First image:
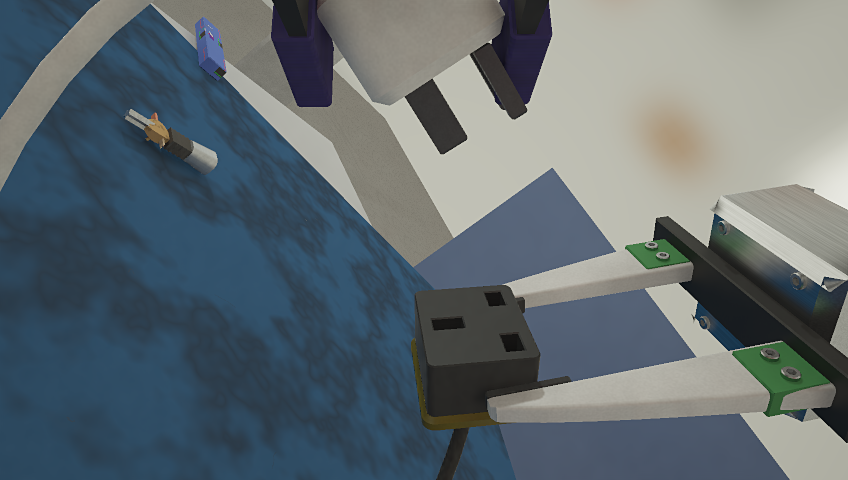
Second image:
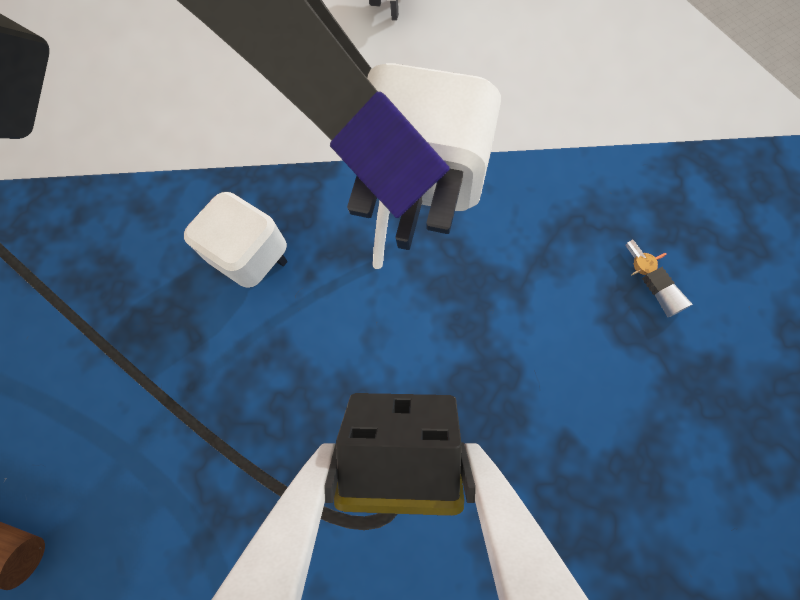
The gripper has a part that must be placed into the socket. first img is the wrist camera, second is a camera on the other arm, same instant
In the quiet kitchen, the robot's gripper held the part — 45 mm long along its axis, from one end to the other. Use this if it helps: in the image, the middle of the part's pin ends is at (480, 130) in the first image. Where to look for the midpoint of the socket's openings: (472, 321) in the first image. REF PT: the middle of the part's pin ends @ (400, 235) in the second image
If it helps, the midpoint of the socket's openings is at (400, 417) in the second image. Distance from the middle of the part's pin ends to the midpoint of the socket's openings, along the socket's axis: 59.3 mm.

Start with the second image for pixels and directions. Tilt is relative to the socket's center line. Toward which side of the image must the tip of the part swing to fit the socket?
Right
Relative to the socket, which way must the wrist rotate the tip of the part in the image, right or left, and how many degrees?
Right, 14 degrees
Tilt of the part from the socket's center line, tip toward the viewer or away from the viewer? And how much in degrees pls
31° toward
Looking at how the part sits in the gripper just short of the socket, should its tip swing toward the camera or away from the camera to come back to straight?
Its tip should swing 31° away from the camera.
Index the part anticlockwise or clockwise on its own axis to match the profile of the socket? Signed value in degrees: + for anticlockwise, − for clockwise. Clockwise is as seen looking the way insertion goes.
5
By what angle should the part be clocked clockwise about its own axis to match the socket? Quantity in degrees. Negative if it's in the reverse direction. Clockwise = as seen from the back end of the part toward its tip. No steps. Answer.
-5
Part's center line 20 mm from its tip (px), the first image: (438, 60)
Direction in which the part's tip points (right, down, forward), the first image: [0.53, 0.81, 0.26]
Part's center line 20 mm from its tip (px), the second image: (416, 174)
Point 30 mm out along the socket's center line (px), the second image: (400, 330)
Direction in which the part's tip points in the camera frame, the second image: [-0.24, 0.94, -0.23]
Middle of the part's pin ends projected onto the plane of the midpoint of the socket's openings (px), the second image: (401, 417)
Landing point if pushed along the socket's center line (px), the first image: (472, 320)
